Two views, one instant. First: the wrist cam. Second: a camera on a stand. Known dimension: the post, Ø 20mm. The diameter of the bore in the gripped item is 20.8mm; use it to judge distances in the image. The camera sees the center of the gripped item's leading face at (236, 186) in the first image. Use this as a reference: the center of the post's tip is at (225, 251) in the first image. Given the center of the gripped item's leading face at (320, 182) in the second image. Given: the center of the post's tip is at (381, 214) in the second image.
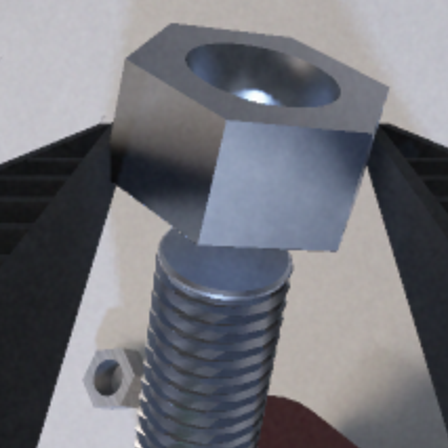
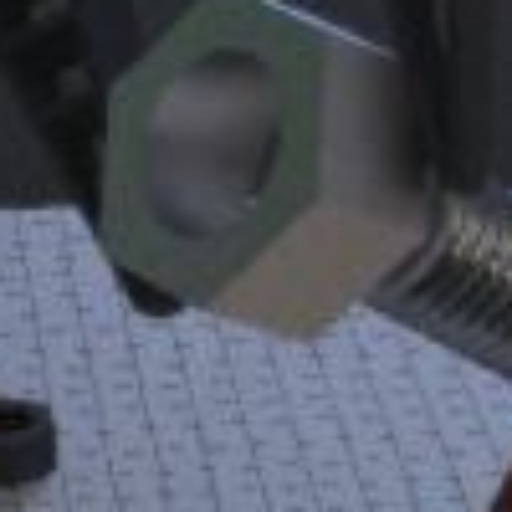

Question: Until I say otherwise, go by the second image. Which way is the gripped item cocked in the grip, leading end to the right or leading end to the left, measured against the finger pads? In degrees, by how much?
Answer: right, 12 deg
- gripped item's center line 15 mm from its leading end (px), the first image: (260, 87)
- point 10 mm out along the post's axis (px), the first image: (235, 192)
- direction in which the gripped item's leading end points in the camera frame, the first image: [-0.21, 0.90, 0.38]
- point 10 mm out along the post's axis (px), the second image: (324, 183)
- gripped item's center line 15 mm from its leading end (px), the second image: (224, 147)
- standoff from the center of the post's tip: 10.8 mm
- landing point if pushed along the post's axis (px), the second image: (380, 215)
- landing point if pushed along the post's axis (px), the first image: (226, 251)
